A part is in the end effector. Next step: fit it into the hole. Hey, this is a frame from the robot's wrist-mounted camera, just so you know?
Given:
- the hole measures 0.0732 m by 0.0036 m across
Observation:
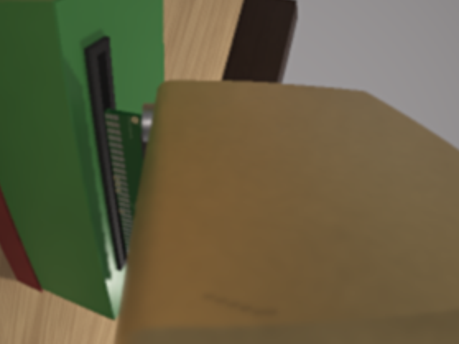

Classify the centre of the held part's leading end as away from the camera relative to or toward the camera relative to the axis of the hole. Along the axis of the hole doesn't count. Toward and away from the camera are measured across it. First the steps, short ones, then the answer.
Leading end at (121, 217), hole at (115, 175)
Gap along the axis ≈ 3.0 mm
Pushed straight in, it lands at (112, 214)
Its miss has a component of 9.0 px away from the camera
Scale that way ≈ 1.5 px/mm
Offset = 9.0 / 1.5 = 6.0 mm
So: Away
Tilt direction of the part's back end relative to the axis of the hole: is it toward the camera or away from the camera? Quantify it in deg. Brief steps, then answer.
If it were straight, the part would be seen about 66° from end-on
It's seen about 65° from end-on
Its back end leans 66 - 65 = 1° toward the camera, so its leading end points away from the camera
So: Toward, 1°
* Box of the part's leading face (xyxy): [104, 113, 134, 287]
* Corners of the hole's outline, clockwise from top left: (97, 55), (105, 50), (129, 254), (124, 261)
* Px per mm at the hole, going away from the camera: 1.6
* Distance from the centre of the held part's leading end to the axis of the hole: 12.3 mm
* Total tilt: 2°
